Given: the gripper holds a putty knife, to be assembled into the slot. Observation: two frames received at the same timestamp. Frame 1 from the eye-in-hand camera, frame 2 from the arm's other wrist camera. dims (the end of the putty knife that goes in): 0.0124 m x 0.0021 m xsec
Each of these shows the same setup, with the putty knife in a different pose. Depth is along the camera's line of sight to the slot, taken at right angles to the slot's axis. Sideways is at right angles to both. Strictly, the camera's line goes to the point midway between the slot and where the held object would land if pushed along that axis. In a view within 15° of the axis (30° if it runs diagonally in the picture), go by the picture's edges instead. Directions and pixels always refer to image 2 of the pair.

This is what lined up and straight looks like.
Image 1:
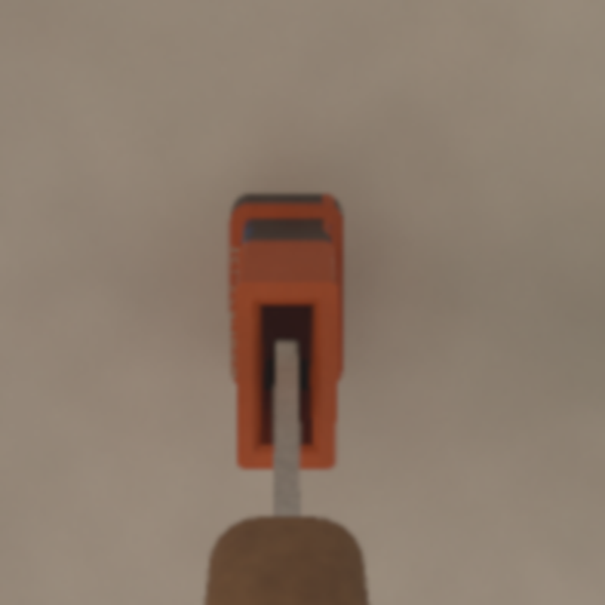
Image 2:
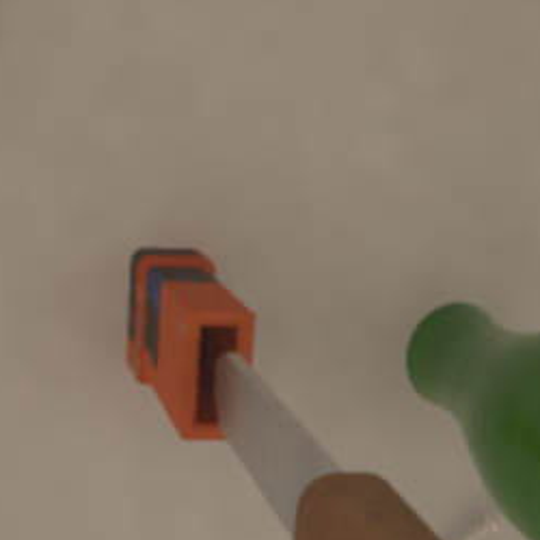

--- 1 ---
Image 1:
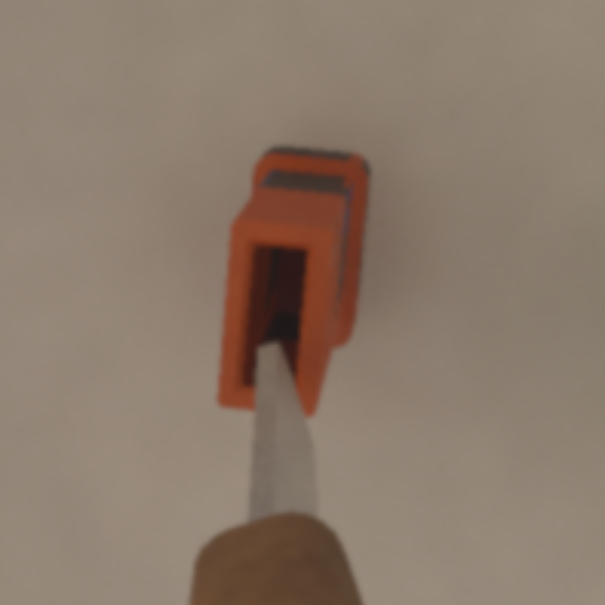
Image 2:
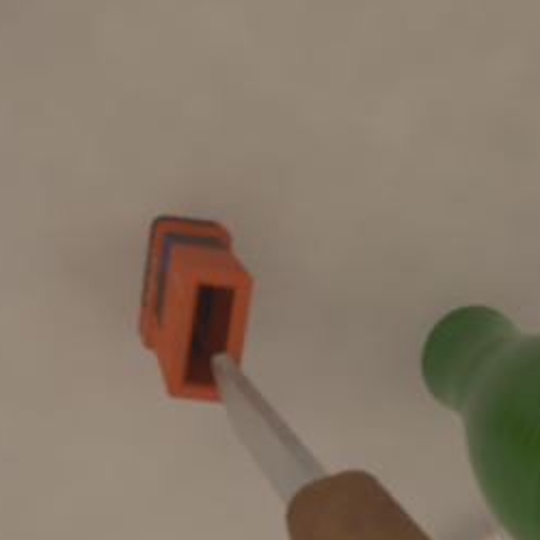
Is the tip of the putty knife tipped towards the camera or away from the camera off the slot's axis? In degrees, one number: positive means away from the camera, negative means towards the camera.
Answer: -2.9
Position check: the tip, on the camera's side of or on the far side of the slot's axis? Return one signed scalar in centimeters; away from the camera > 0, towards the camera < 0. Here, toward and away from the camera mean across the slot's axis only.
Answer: 0.63
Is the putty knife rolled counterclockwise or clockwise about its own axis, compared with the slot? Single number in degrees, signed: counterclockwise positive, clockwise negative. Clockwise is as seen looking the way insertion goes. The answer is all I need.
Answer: 23.8
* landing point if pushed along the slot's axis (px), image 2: (217,375)

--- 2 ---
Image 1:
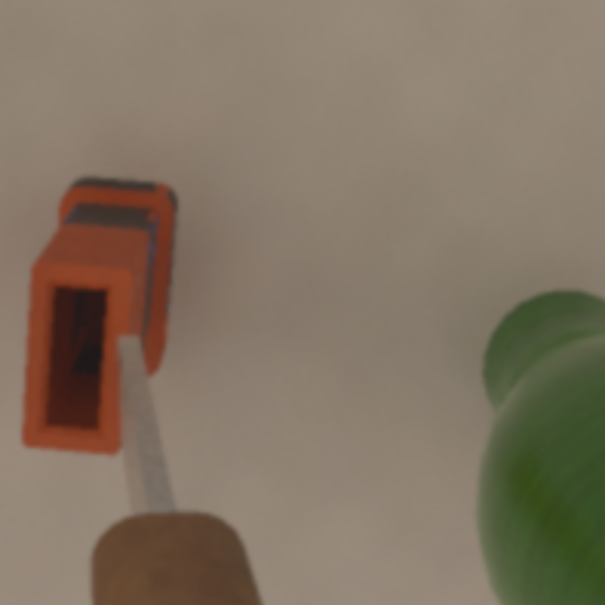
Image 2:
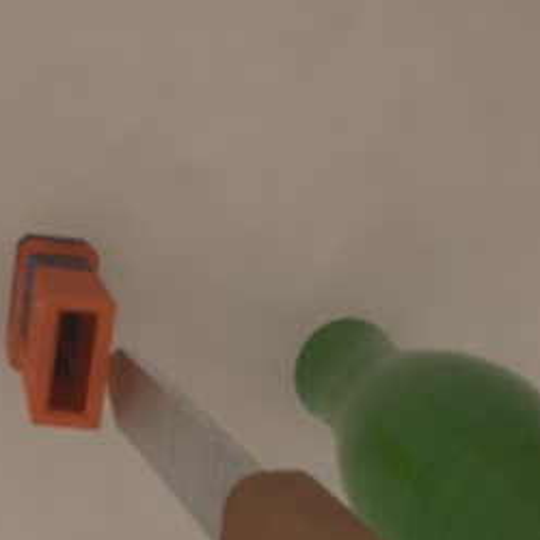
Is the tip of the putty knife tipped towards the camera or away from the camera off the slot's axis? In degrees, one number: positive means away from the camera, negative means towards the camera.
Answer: -3.7
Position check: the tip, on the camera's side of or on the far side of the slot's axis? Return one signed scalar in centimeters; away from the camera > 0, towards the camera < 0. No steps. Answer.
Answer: 0.33
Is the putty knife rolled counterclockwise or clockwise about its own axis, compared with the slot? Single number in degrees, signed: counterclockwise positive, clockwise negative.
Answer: 5.5
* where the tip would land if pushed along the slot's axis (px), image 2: (109,369)
